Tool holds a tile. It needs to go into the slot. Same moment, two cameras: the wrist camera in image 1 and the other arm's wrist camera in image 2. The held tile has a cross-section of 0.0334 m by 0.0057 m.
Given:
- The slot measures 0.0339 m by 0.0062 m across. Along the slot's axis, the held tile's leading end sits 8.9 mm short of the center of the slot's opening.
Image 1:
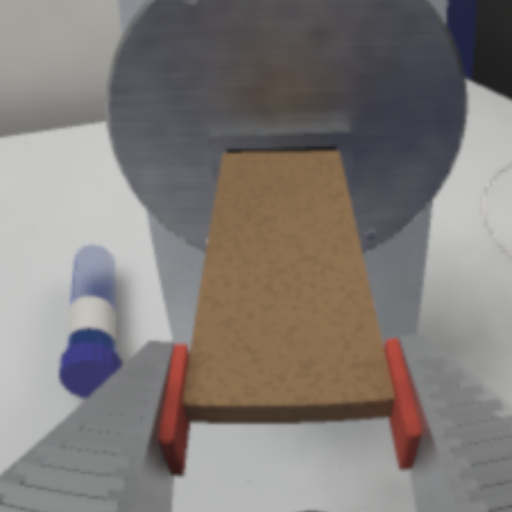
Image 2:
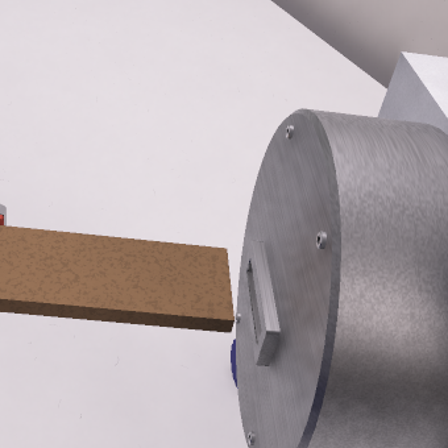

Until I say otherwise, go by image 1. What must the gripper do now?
Move the tile 3.8 mm away from the viewer. Then slide it straight in.
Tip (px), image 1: (281, 160)
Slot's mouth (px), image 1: (280, 157)
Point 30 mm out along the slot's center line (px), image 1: (282, 211)
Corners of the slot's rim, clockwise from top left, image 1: (225, 150), (336, 146), (336, 164), (226, 167)
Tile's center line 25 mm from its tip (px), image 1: (282, 207)
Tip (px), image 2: (229, 288)
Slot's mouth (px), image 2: (253, 299)
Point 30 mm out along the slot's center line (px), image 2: (163, 290)
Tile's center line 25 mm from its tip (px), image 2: (153, 281)
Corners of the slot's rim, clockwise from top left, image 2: (250, 258), (261, 330), (256, 344), (246, 271)
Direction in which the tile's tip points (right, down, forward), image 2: [0.99, 0.11, 0.08]
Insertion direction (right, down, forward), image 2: [0.99, 0.11, 0.08]
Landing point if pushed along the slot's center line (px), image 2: (255, 291)
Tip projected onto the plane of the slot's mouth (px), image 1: (280, 146)
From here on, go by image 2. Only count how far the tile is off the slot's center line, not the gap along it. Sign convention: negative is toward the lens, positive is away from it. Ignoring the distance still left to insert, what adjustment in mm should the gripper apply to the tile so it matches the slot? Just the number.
2.7
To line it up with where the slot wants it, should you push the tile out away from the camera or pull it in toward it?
Push out
